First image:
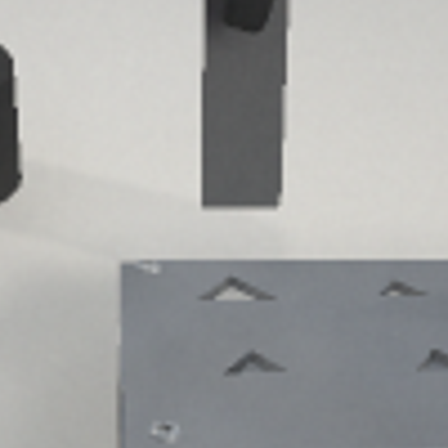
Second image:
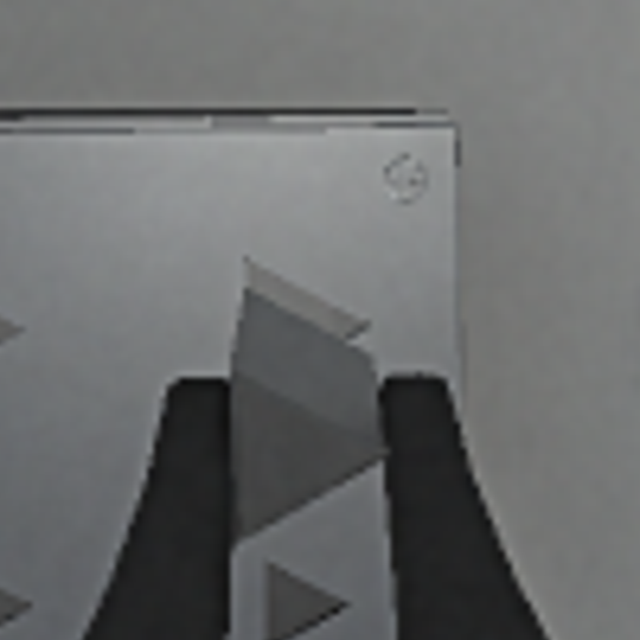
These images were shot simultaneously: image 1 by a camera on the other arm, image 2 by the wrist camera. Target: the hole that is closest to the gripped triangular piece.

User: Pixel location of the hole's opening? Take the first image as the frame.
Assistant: (235, 291)
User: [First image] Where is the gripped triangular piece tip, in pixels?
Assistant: (238, 203)
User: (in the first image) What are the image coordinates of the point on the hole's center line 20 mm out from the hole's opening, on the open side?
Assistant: (238, 179)
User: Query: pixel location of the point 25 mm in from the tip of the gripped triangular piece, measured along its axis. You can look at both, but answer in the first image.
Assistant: (242, 52)
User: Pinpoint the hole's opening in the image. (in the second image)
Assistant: (288, 327)
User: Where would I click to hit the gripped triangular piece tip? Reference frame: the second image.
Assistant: (288, 356)
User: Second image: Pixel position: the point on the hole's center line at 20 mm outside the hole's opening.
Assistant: (287, 362)
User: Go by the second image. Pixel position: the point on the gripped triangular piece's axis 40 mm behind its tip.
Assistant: (285, 448)
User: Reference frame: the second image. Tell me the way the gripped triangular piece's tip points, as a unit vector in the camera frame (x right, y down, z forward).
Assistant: [-0.01, 0.10, 1.00]
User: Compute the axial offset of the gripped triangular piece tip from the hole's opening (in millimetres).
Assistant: 15.9 mm
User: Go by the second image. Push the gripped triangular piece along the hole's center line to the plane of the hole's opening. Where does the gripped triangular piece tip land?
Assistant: (288, 328)
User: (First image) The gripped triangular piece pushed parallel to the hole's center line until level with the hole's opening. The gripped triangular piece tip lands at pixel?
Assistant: (236, 291)
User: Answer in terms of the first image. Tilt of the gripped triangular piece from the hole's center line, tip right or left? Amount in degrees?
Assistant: 0°
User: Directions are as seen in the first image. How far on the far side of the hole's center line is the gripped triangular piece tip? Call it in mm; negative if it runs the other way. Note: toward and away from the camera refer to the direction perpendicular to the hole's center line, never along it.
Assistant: 0.1
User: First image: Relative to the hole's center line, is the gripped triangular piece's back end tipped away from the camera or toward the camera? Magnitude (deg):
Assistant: 0°
